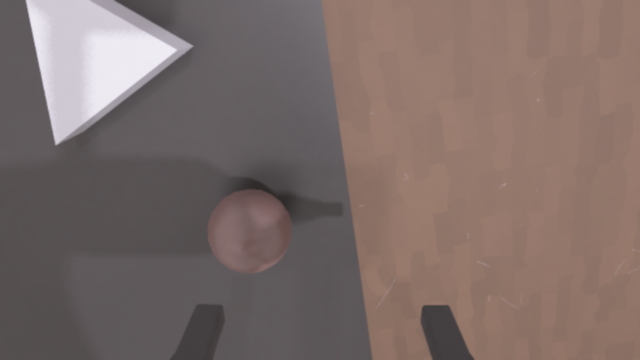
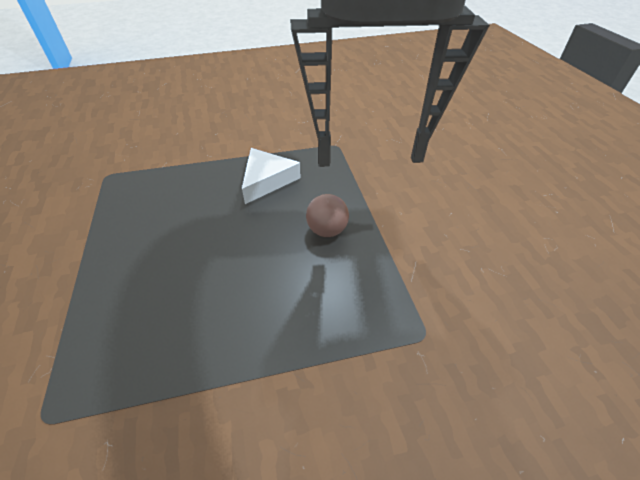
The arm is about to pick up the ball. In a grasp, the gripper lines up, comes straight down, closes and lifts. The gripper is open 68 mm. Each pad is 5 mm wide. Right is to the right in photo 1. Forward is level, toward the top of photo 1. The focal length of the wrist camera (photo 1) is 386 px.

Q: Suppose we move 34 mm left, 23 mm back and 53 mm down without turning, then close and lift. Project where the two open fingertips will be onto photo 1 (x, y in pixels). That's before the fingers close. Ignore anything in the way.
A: (185, 272) and (322, 272)

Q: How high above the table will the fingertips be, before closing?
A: 24 mm

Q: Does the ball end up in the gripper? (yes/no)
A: no

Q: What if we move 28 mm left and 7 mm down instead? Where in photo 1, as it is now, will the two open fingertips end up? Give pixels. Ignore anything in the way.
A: (152, 299) and (339, 300)

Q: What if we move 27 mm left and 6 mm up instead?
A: (138, 326) and (343, 327)

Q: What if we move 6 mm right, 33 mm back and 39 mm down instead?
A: (262, 308) and (406, 308)

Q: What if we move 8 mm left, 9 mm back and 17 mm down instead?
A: (216, 300) and (388, 301)

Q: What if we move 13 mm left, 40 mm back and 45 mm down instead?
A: (226, 310) and (364, 311)

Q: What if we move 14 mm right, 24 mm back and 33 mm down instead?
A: (277, 303) and (428, 303)
